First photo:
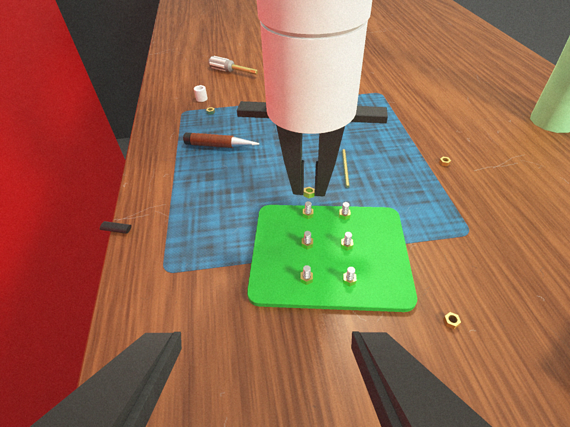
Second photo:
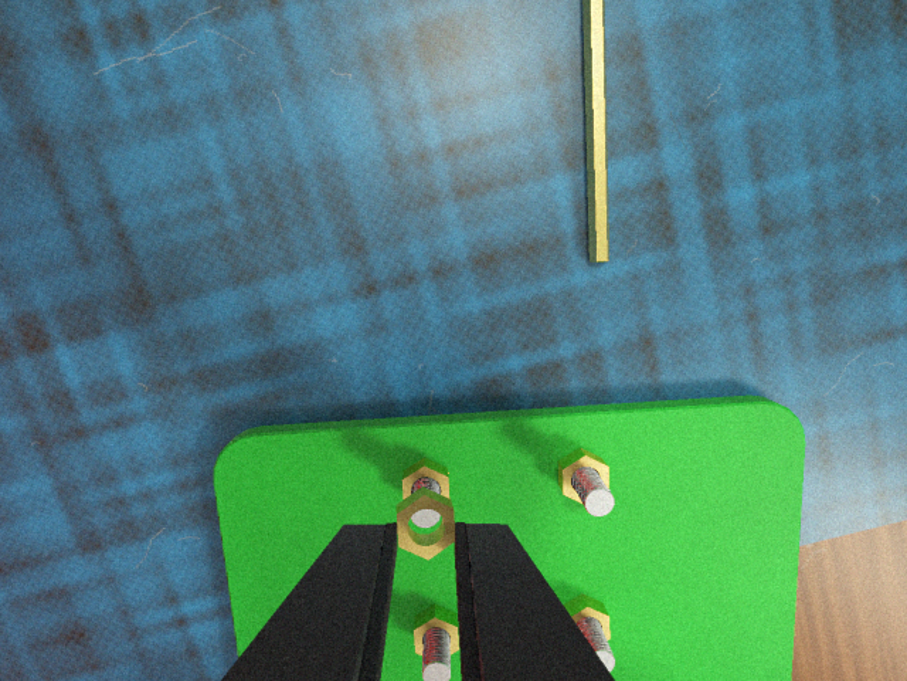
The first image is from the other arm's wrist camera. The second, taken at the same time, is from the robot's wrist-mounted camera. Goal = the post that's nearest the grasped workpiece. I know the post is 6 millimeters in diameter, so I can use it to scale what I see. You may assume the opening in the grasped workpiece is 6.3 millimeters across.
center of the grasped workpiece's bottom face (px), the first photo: (308, 195)
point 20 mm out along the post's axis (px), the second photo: (422, 576)
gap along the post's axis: 7.3 mm

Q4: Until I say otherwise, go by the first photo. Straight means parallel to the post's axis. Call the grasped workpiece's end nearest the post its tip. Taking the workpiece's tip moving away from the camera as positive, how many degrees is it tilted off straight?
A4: -8°

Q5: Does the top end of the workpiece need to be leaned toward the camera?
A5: Yes

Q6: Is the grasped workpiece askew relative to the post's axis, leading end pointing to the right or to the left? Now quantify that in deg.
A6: left, 5°

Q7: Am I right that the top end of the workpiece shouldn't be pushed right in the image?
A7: Yes
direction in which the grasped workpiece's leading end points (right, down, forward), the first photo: [-0.06, 0.77, 0.63]
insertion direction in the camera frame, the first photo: [0.03, 0.69, 0.72]
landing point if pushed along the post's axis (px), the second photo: (425, 497)

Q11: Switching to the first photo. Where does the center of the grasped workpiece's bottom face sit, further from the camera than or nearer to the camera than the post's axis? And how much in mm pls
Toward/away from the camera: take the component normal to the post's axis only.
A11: further, 3.4 mm

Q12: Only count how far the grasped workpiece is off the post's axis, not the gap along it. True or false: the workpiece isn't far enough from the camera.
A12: False
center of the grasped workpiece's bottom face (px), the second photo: (424, 516)
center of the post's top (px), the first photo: (308, 203)
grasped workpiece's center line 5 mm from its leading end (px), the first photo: (309, 190)
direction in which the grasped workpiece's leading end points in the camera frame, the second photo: [-0.10, -0.04, 0.99]
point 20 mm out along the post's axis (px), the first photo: (308, 187)
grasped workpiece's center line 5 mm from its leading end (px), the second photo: (426, 527)
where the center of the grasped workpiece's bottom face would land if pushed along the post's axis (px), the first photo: (308, 200)
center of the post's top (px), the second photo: (425, 514)

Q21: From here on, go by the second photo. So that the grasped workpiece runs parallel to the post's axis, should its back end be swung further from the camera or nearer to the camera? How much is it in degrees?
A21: further, 8°

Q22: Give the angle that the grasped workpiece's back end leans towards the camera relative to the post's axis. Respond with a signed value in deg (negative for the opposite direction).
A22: 8

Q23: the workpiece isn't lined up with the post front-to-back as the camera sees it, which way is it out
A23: forward, toward the camera
